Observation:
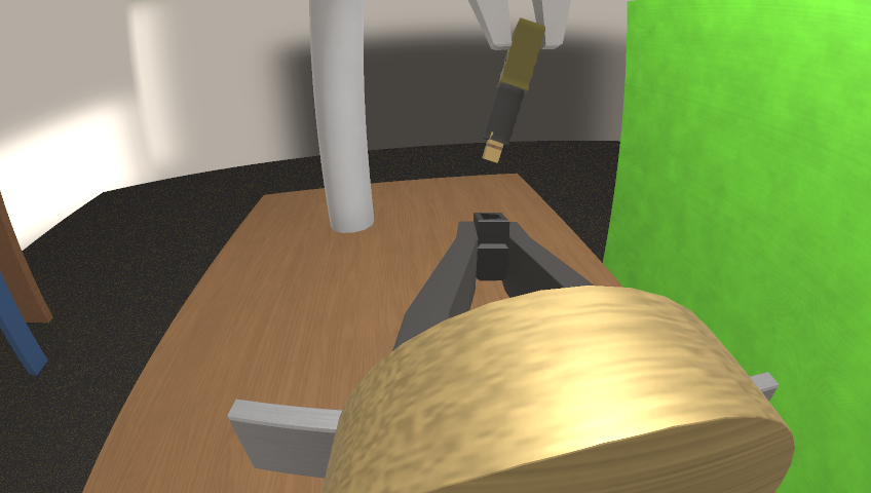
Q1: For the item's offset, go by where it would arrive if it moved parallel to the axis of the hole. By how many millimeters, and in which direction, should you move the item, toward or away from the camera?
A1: 7.5 mm toward the camera
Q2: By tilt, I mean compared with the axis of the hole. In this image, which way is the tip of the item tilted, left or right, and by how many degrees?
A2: Left, 16.1 degrees
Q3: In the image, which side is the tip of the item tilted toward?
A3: Left
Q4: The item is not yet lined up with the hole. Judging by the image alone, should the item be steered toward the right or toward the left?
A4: Toward the right
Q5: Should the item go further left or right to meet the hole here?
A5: right
